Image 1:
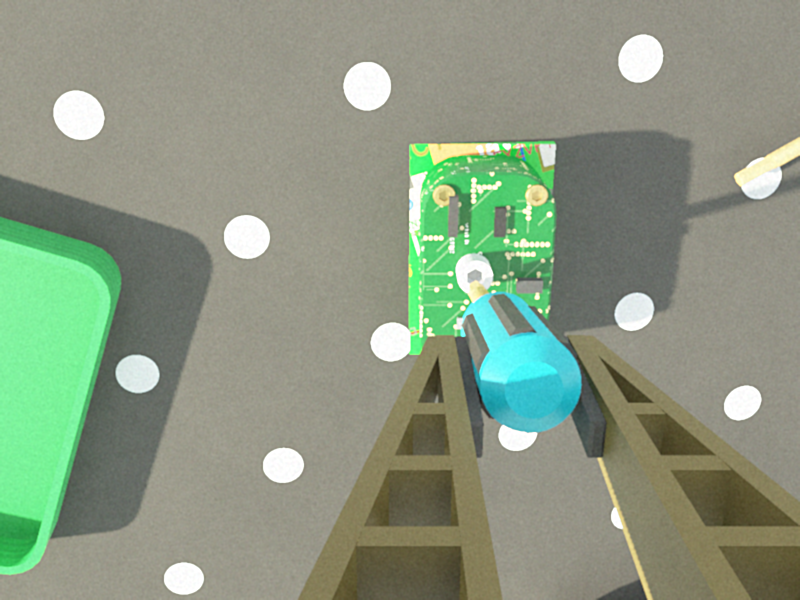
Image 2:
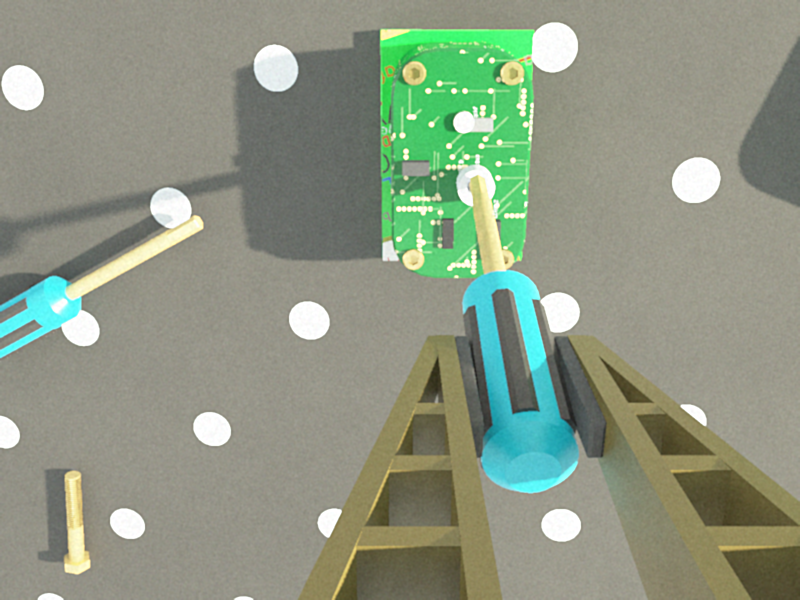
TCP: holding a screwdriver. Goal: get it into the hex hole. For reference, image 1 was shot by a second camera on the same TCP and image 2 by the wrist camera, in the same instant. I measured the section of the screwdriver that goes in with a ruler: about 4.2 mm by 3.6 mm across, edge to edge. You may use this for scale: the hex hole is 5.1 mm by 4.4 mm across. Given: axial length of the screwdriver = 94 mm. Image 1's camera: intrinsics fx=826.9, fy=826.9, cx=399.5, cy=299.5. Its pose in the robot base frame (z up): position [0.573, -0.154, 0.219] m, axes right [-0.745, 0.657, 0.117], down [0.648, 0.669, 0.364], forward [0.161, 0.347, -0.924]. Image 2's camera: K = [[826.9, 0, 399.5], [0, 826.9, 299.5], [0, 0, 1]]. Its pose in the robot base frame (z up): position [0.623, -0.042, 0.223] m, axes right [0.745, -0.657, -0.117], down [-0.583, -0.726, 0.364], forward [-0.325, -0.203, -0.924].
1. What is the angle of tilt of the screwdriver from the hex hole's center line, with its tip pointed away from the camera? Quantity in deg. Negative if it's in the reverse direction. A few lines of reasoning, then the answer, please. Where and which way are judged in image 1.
If it were straight, the screwdriver would be seen about 21° from end-on
It's seen about 10° from end-on
Its back end leans 21 - 10 = 11° closer to the camera, so its tip points farther from the camera
Final answer: +11
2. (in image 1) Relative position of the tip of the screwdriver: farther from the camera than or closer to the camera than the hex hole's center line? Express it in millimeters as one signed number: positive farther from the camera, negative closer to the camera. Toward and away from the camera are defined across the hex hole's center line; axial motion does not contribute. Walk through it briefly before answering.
Image 1: tip at (475, 288), hex hole at (475, 277)
Image 2: tip at (477, 181), hex hole at (476, 188)
Let g be the gap along the axis, d the offset away from image 1's camera, and s the offset to the right in image 1
s ≈ -0.6 mm
In image 1 it looks 2.7 mm out along the axis: 0.35 g + 0.94 d = 2.7
In image 2 it looks -1.4 mm out along the axis: 0.26 g - 0.96 d - 0.11 s = -1.4
Solving: g = 2.1 mm, d = 2.1 mm
Final answer: +2.1
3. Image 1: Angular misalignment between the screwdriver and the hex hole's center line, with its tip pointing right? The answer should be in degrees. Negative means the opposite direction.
-3
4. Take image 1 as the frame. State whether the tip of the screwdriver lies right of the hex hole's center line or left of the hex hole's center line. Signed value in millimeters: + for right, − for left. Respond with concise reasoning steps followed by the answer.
Tip at (475, 288), hex hole at (475, 277)
Gap along the axis ≈ 2.1 mm
Pushed straight in, it lands at (474, 285)
Its miss has a component of 2.2 px left
Scale that way ≈ 4.04 px/mm
Offset = 2.2 / 4.04 = 0.5 mm
Final answer: -0.5
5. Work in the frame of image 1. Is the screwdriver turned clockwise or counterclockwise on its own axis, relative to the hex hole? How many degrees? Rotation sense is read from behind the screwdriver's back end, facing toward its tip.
0°
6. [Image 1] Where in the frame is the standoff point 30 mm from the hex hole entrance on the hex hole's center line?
(487, 325)
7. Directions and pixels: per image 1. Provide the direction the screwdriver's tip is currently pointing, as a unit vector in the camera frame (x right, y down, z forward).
[0.01, -0.16, 0.99]
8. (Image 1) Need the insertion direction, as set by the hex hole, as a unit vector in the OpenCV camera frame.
[0.00, -0.37, 0.93]
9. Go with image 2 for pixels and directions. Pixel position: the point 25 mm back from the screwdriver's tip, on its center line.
(487, 233)
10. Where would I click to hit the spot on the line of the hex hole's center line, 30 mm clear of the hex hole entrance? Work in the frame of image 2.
(489, 223)
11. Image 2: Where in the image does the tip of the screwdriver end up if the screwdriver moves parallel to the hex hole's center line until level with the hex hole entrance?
(476, 179)
